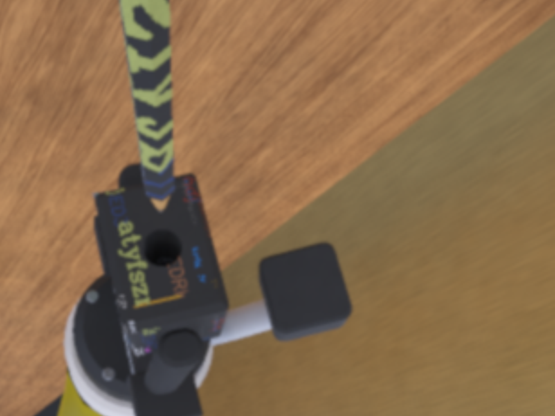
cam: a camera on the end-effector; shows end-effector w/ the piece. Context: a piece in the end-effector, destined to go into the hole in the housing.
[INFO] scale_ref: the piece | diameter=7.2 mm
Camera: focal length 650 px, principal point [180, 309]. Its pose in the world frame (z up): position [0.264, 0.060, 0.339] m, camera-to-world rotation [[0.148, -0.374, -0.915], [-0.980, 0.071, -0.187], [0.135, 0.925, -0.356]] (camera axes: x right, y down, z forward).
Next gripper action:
It's lined up and straight, so push it straight in.
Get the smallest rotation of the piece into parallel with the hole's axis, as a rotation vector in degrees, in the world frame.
[0, 0, 0]
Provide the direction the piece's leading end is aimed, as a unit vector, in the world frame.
[-0.98, -0.17, -0.14]
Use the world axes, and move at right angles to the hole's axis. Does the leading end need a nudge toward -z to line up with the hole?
No
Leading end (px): [161, 211]
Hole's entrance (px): [162, 247]
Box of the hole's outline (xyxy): [142, 229, 181, 266]
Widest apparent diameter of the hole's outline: 39 px
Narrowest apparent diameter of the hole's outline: 37 px
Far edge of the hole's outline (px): [160, 229]
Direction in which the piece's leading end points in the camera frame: [0.00, 0.22, 0.97]
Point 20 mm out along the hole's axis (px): [159, 222]
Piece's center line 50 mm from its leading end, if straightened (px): [150, 101]
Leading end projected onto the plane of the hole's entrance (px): [164, 243]
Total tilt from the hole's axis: 0 degrees
